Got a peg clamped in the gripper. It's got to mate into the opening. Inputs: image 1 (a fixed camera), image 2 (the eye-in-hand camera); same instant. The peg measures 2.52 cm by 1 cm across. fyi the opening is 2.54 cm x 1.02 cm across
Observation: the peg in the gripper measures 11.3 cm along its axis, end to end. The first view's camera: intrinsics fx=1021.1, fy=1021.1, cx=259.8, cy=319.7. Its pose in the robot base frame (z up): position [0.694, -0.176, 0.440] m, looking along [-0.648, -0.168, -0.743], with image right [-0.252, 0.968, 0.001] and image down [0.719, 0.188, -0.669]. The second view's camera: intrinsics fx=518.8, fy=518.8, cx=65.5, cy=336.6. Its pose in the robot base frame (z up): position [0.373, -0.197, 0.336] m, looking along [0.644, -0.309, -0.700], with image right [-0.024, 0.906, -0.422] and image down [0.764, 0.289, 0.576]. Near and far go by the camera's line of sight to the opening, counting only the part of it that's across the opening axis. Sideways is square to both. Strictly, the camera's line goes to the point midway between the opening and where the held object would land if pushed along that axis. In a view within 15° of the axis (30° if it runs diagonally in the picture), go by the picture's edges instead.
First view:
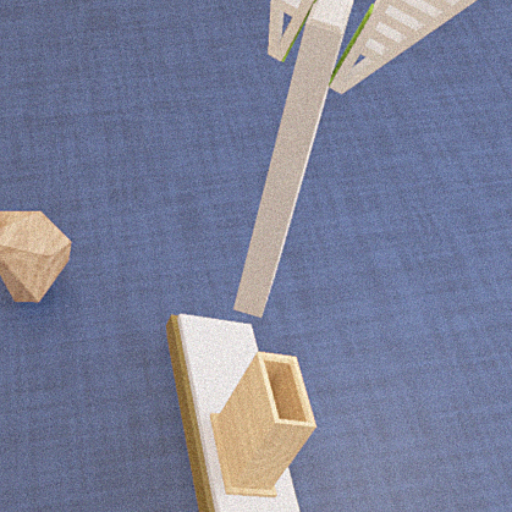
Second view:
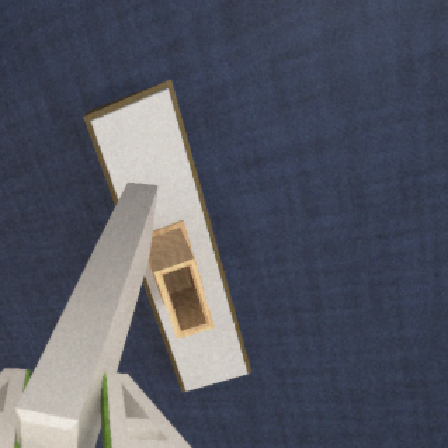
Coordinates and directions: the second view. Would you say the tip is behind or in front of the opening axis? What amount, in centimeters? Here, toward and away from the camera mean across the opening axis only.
in front, 3.78 cm
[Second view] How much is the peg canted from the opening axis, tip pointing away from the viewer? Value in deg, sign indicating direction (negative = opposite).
-1
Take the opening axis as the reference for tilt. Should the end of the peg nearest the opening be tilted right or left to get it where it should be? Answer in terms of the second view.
left
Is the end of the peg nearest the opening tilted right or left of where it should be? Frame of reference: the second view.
right
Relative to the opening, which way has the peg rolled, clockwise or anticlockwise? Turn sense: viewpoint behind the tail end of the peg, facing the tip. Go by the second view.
clockwise
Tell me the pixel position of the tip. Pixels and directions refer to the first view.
(254, 291)
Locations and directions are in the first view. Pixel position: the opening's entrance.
(285, 388)
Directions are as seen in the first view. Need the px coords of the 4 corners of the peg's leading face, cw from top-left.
(251, 268), (271, 274), (258, 316), (237, 310)
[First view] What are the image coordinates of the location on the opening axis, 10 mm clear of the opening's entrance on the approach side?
(298, 369)
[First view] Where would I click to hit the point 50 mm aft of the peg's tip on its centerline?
(284, 181)
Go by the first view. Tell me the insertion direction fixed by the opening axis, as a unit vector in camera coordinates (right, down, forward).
[-0.40, 0.67, 0.63]
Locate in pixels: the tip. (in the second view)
(139, 219)
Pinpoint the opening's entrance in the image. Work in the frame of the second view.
(185, 300)
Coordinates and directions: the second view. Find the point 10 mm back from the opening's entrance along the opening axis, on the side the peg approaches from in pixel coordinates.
(189, 313)
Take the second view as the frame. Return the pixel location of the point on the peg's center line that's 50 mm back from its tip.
(112, 291)
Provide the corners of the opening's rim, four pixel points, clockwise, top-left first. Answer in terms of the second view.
(162, 276), (189, 267), (207, 324), (181, 332)
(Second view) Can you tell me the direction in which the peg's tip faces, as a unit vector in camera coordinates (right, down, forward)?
[0.25, -0.55, 0.79]
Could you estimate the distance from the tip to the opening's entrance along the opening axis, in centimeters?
0.63 cm
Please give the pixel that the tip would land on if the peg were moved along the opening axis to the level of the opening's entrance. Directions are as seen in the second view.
(138, 214)
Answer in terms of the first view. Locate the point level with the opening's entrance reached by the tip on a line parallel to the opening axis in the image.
(247, 304)
